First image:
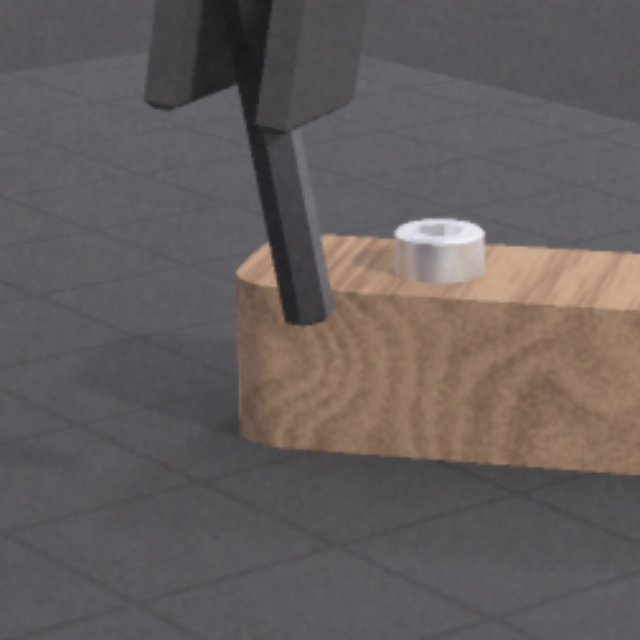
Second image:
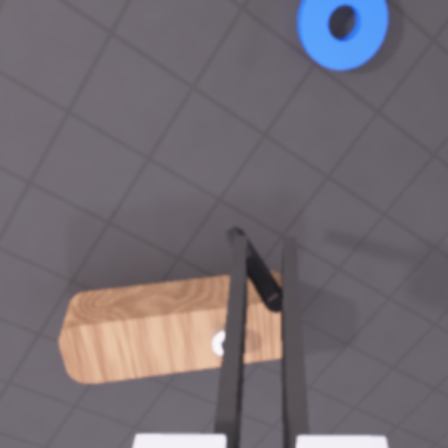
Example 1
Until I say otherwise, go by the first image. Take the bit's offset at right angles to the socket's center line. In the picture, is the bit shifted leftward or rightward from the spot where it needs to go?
It's shifted leftward.
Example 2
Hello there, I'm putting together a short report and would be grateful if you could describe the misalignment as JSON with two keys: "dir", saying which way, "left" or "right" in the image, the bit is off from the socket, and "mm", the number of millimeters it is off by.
{"dir": "left", "mm": 15}
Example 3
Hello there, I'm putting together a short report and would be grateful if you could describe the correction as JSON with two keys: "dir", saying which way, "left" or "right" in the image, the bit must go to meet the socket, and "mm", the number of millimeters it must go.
{"dir": "right", "mm": 15}
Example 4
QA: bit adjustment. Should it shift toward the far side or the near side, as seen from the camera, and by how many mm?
Far side, 40 mm
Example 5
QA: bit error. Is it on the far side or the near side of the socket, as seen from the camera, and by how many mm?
Near side, 40 mm
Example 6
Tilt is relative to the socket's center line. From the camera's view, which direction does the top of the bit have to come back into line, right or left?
Right
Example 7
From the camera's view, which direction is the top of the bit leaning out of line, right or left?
Left
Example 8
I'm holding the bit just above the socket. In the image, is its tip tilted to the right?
Yes
